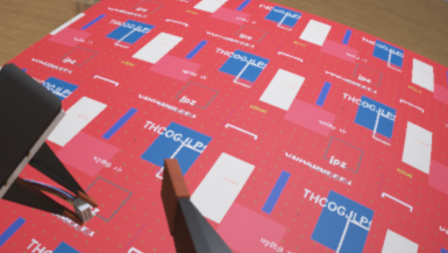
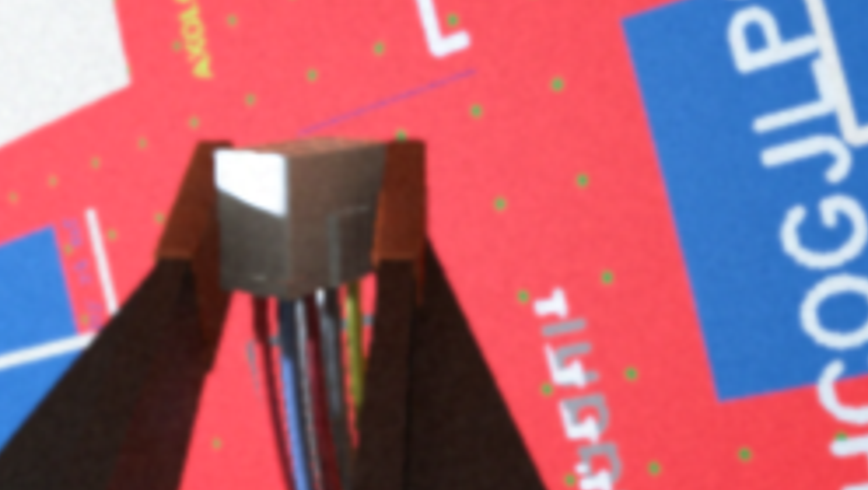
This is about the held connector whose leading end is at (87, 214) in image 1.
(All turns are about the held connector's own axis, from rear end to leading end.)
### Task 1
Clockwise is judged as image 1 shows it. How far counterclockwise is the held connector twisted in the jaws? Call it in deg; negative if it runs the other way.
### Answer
-31
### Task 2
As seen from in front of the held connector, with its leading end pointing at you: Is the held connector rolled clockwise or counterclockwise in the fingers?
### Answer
clockwise
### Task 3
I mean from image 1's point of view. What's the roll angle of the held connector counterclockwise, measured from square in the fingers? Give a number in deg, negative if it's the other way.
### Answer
-31
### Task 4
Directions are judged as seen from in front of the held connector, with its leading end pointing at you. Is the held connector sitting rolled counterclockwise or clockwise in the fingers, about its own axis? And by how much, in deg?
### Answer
clockwise, 31 degrees
